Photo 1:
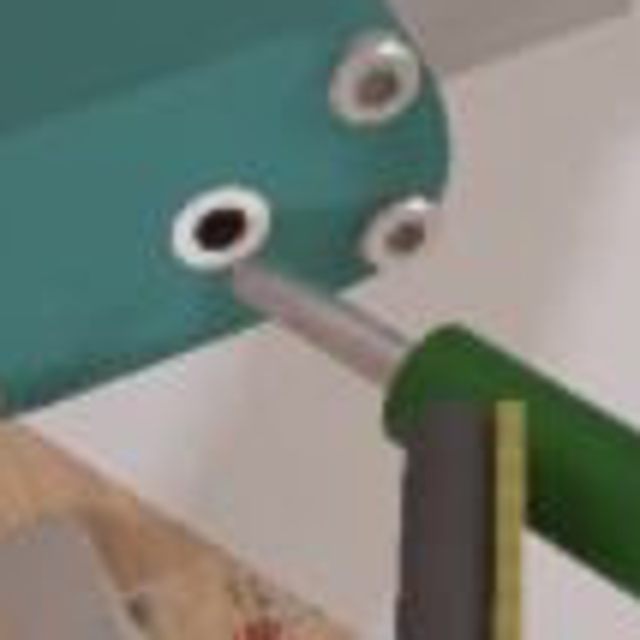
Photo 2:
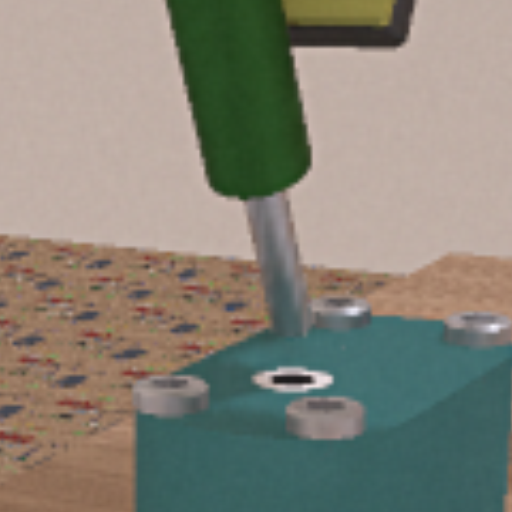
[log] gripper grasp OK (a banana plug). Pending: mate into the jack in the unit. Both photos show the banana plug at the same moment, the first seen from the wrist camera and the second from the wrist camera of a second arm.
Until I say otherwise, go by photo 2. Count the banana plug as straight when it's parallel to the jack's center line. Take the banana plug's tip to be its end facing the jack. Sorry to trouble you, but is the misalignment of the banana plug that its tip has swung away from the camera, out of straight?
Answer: Yes
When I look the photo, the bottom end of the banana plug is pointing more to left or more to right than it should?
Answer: right
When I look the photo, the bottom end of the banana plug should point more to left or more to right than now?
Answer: left
